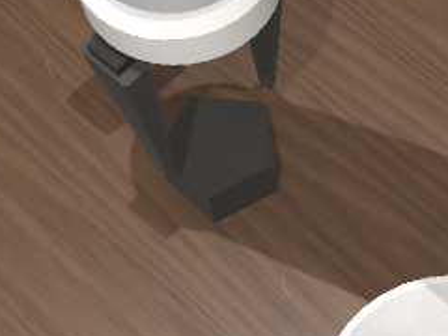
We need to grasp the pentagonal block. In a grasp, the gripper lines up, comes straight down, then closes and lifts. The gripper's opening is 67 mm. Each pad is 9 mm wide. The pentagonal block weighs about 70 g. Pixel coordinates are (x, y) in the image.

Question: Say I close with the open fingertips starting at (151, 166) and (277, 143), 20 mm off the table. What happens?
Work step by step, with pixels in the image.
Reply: Way in: clear.
The fingers overlap it by 11 mm from their tips.
Width at the pads: 58 mm
Once gripped, the pads press on it head-on.
Weight: about 70 g
Center of mass: (221, 155), 2 mm horizontally from the middle of where it's gripped
The pads can hold that.
Answer: It's held firmly, and lifts cleanly.
